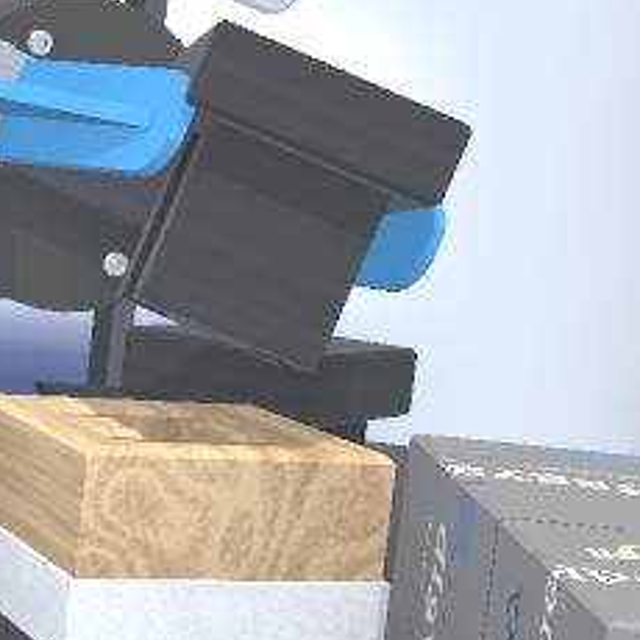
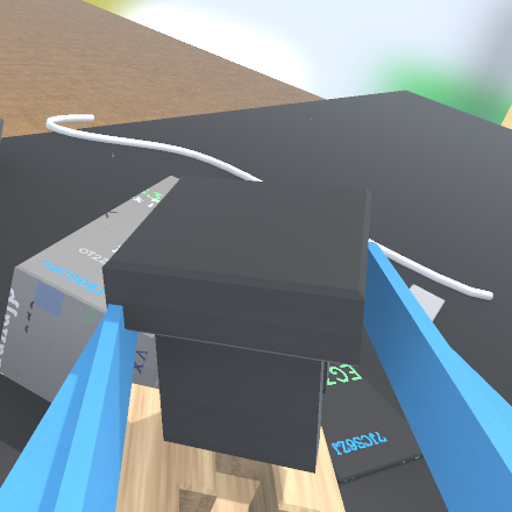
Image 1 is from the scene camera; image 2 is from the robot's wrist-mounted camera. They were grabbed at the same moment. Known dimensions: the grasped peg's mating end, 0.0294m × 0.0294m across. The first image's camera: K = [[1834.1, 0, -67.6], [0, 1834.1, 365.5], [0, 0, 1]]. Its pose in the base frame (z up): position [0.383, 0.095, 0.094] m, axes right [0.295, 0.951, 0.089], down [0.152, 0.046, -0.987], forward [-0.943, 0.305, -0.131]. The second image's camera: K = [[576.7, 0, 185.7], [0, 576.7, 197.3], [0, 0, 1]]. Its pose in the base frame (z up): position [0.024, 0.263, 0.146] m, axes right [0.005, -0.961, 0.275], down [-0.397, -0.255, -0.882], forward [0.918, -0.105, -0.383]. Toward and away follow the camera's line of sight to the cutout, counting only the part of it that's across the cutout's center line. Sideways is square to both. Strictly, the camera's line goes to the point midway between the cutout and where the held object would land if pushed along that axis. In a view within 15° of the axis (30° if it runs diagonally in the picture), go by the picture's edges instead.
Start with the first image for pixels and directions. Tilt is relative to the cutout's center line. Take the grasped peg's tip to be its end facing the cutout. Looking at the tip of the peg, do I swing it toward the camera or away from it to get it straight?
Away
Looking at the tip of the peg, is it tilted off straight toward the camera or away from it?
Toward
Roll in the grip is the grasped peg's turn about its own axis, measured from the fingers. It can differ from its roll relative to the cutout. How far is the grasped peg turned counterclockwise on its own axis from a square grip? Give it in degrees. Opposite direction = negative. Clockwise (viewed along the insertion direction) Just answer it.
-17.4
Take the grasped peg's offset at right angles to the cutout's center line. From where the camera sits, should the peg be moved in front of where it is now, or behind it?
behind
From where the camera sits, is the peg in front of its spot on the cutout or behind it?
in front
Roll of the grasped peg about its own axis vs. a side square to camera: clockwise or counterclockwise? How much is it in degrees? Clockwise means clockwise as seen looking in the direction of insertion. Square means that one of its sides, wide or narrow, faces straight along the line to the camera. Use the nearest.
counterclockwise, 9.5°
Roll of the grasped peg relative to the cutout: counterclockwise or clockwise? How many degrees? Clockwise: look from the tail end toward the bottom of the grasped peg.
clockwise, 17.4°
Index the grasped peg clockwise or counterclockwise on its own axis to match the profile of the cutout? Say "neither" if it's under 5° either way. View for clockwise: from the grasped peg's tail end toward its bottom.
counterclockwise
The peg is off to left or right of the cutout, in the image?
Right
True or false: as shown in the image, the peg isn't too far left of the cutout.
True
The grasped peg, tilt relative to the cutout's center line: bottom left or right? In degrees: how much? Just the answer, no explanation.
left, 16.9°
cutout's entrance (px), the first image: (168, 425)
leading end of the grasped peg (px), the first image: (210, 333)
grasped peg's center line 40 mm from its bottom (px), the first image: (310, 101)
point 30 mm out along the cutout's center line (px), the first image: (188, 241)
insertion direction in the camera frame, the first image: [-0.09, 0.99, 0.13]
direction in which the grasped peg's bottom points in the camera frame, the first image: [-0.39, 0.92, 0.03]
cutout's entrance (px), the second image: (246, 473)
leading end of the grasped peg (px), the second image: (252, 402)
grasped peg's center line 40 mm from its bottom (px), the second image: (251, 233)
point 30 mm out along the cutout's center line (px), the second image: (295, 367)
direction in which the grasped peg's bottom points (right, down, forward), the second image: [0.05, 0.92, 0.39]
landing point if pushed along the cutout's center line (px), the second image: (229, 455)
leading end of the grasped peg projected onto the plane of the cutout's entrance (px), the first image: (199, 430)
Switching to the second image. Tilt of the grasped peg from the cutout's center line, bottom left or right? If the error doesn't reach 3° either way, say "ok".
right
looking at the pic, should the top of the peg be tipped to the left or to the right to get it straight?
right
